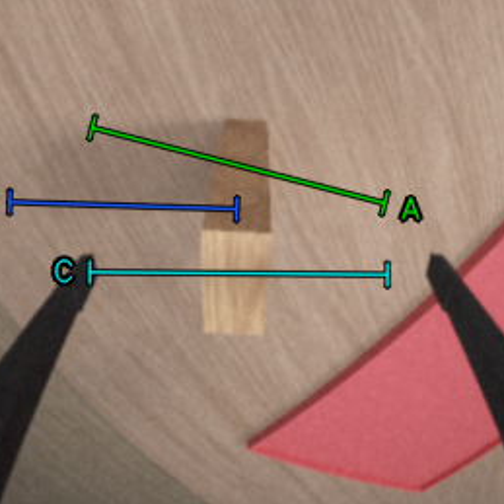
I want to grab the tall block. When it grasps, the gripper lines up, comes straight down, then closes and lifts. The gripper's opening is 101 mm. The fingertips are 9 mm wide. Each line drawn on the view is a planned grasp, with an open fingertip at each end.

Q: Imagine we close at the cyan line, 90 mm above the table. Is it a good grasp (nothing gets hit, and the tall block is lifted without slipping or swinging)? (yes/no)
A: yes
